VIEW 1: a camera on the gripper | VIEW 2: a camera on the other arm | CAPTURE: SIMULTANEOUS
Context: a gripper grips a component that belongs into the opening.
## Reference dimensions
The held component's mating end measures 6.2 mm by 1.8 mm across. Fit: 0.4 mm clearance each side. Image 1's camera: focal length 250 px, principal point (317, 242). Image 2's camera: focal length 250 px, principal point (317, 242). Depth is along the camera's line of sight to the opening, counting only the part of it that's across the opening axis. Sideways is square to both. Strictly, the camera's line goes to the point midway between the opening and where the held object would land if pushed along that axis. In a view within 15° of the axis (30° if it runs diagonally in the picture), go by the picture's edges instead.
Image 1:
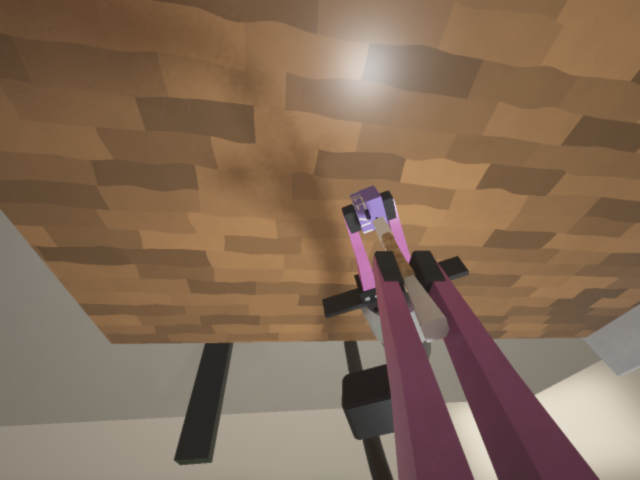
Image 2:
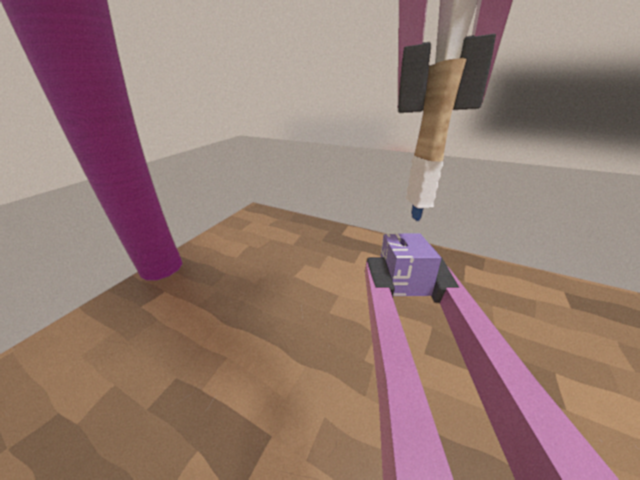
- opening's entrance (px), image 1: (367, 214)
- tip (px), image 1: (377, 220)
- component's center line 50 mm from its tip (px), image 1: (414, 290)
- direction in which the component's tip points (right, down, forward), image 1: [-0.06, -0.56, 0.82]
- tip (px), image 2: (415, 219)
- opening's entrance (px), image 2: (402, 242)
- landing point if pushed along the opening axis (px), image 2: (411, 241)
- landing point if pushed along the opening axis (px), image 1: (373, 212)
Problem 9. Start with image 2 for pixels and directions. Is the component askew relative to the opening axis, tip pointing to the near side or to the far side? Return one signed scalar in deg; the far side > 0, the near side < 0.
+0.5
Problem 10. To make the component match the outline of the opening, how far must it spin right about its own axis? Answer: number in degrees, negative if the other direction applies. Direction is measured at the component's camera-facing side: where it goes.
-4.9
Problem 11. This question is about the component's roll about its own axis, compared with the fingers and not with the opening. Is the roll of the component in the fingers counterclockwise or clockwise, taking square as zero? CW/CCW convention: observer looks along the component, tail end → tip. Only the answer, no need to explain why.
counterclockwise
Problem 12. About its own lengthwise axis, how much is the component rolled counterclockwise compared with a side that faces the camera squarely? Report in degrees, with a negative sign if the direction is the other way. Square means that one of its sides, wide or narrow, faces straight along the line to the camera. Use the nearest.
+27.8
